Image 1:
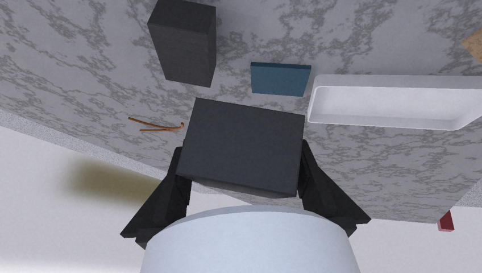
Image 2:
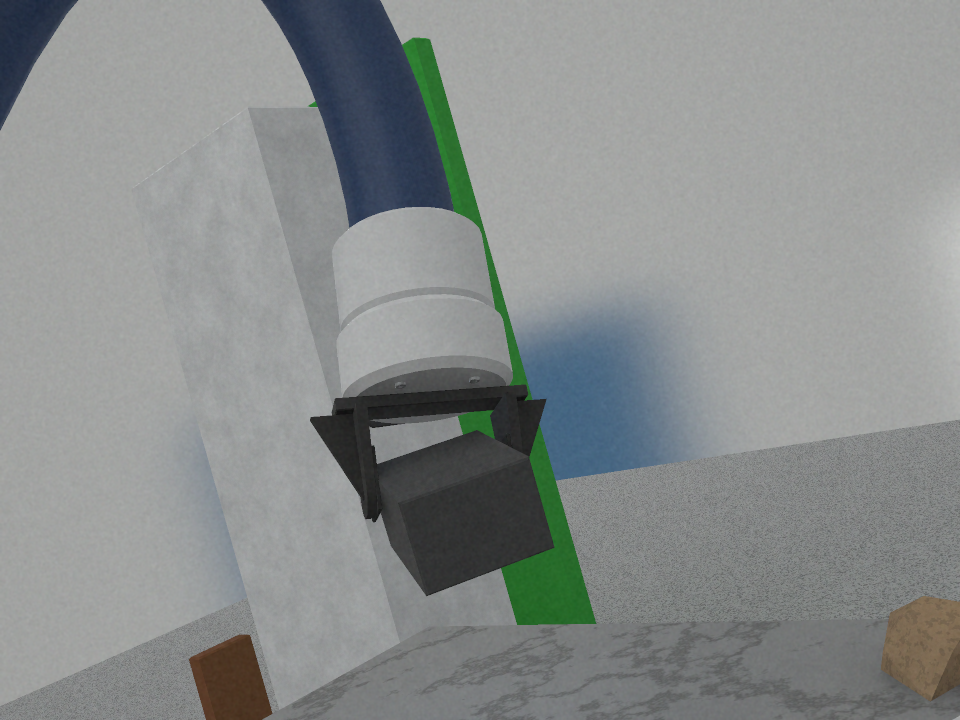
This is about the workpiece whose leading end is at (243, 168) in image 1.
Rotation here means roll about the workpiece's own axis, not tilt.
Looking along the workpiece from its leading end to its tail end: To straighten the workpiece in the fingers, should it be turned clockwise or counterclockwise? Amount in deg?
Clockwise, 13.8°
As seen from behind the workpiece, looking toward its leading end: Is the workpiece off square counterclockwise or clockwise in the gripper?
Clockwise
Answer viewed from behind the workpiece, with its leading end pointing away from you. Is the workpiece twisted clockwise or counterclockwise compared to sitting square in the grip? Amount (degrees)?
Clockwise, 13.8°
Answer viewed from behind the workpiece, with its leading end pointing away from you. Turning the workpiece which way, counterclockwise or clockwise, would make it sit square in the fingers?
Counterclockwise
